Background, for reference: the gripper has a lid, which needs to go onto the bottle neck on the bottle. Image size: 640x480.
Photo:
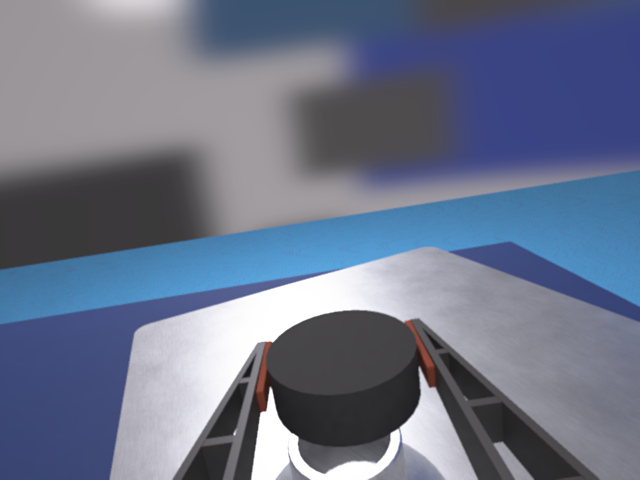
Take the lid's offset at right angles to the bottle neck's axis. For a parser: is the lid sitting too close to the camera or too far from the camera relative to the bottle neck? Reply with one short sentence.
It is too close to the camera.

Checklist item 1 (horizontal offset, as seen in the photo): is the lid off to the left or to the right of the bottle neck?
Right
